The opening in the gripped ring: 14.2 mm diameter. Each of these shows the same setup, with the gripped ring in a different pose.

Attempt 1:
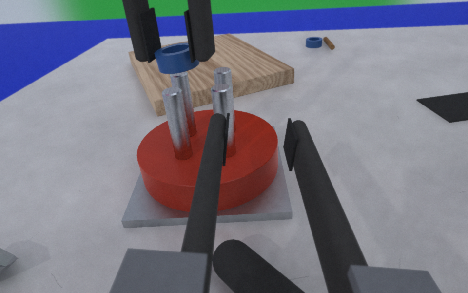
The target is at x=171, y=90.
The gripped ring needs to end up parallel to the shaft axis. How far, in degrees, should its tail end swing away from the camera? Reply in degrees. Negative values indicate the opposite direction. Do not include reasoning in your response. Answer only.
-2
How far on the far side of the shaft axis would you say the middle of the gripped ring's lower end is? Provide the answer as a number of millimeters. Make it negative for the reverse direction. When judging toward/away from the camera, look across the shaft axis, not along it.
+4.4

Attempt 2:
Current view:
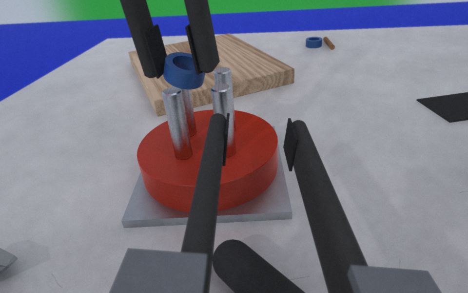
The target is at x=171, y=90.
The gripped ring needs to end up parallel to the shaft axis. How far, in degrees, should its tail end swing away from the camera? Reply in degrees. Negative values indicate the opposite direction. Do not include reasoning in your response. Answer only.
+13
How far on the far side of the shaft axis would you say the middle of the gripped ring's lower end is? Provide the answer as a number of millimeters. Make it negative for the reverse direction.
+4.8

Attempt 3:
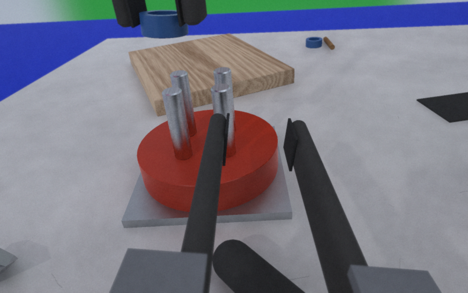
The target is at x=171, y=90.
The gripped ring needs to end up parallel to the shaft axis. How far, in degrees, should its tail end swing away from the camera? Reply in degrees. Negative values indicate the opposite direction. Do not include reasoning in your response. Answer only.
-3
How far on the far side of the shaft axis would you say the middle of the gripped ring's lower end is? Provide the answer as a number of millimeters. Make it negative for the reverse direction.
-4.0

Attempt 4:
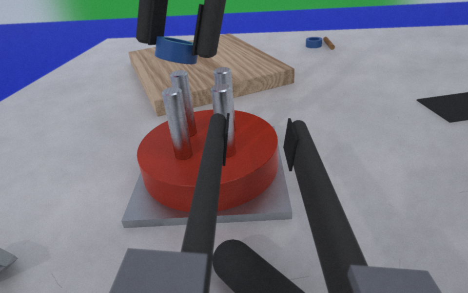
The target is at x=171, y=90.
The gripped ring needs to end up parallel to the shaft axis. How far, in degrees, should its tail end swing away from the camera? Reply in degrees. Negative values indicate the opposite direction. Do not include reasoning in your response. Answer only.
-8
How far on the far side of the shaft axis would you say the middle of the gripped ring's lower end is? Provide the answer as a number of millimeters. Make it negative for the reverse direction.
+4.9

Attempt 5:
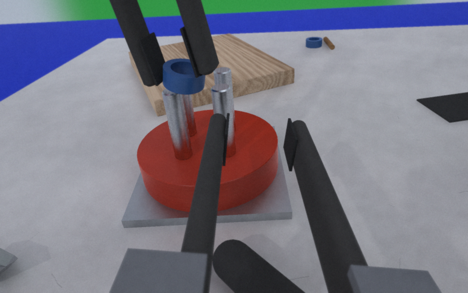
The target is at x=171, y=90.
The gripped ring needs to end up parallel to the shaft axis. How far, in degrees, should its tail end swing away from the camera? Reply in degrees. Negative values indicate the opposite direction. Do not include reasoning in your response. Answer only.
+9

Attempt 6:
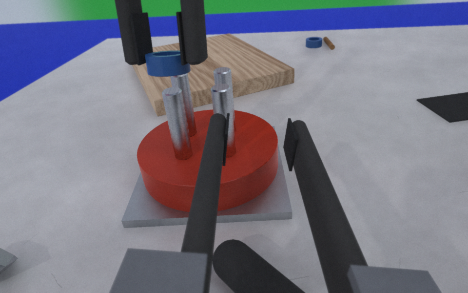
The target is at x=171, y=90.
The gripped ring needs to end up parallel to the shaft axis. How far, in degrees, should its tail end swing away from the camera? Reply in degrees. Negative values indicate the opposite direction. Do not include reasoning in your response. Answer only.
-8
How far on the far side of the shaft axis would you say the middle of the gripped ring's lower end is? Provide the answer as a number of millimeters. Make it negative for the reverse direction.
-1.1

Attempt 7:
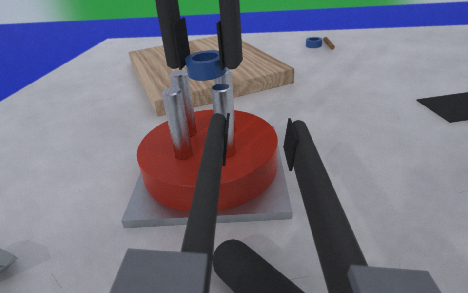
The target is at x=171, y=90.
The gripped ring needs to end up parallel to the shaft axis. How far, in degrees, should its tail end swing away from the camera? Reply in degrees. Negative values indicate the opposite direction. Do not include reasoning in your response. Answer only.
0
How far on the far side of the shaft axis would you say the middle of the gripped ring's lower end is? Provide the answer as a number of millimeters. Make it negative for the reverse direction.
+9.3
